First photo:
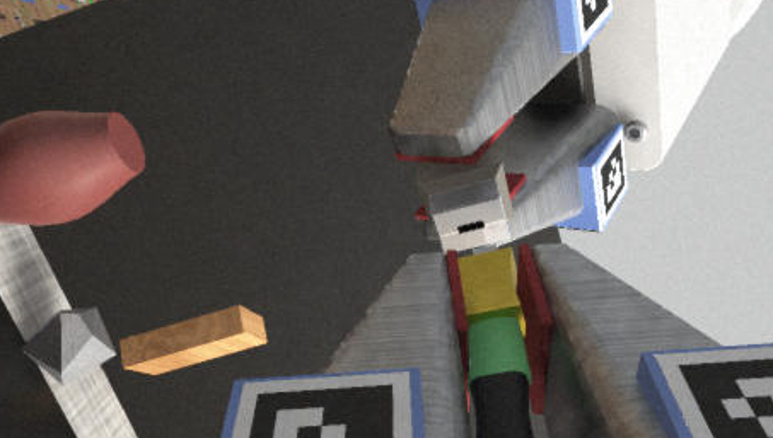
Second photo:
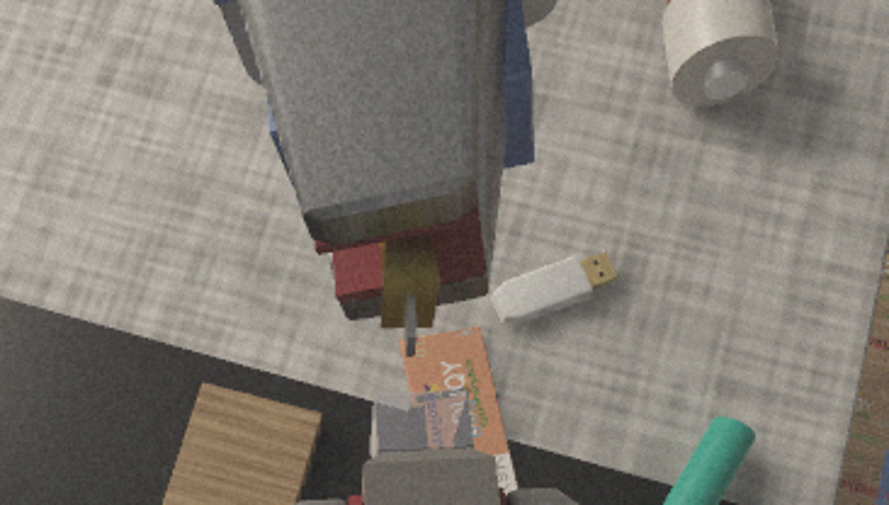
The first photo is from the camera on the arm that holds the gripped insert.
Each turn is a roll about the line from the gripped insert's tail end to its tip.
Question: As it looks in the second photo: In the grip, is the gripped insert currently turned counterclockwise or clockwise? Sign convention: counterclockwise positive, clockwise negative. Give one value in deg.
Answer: -12

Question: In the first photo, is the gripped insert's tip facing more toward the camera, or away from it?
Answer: Away
